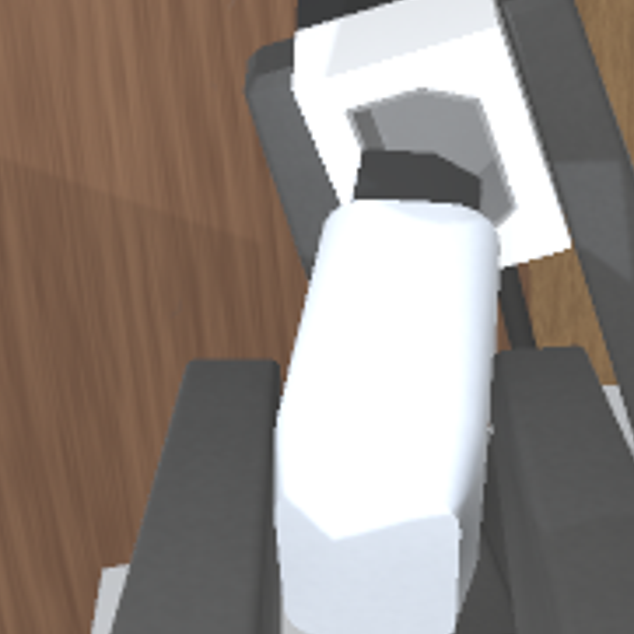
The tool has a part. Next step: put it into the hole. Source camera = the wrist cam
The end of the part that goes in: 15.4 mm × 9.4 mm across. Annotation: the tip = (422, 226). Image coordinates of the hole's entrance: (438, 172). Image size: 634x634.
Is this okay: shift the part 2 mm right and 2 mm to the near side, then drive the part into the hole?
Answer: Not yet. Swing the part's tail end 9° right and 2° to the near side, pivoting on its tip. Roll it 18° counterclockwise, as seen from its tail end. Then make that move, and push it straight in.

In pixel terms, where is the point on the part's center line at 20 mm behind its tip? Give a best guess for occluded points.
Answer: (394, 406)

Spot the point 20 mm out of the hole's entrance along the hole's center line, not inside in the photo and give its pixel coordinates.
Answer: (455, 329)

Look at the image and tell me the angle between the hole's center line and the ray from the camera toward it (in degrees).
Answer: 34

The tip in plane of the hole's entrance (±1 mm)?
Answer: no

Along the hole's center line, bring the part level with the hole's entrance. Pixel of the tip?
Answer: (419, 194)
